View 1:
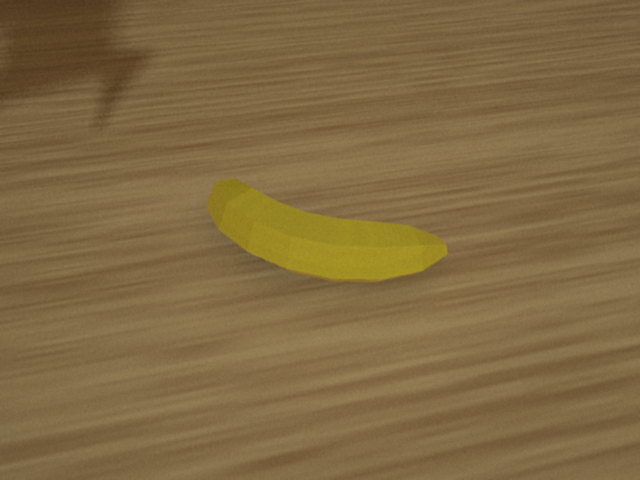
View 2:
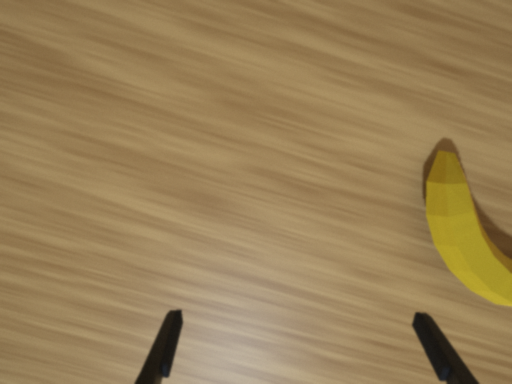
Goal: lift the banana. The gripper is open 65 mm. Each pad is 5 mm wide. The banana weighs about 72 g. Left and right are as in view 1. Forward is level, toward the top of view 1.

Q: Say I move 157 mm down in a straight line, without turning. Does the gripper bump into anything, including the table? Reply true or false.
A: true
